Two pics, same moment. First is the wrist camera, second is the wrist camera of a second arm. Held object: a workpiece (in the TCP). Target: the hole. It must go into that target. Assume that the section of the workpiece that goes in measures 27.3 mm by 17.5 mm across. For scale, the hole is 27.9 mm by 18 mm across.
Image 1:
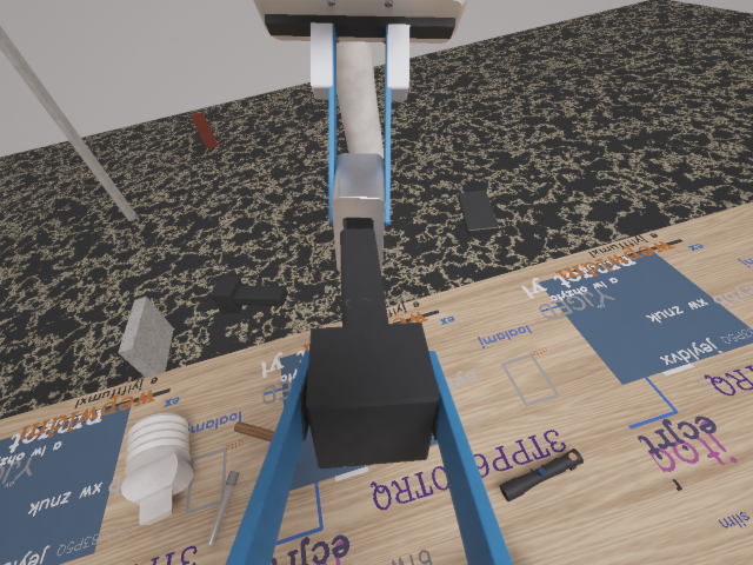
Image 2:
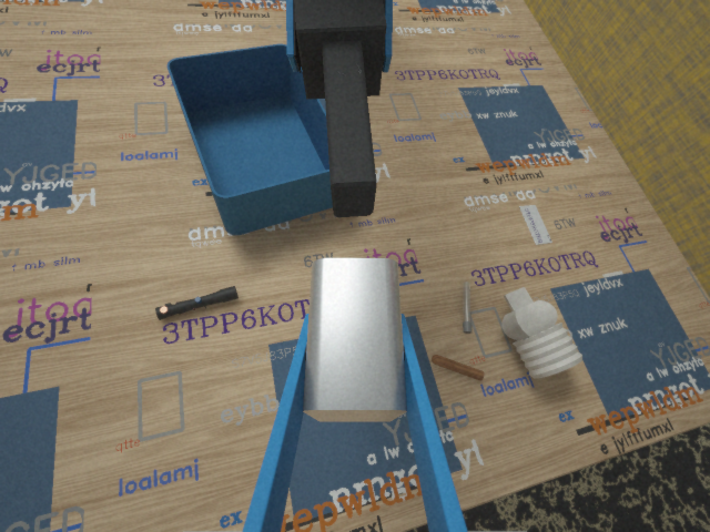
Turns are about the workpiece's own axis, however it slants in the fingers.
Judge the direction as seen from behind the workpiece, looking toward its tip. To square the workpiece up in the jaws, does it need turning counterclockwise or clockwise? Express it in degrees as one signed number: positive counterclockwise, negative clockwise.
0
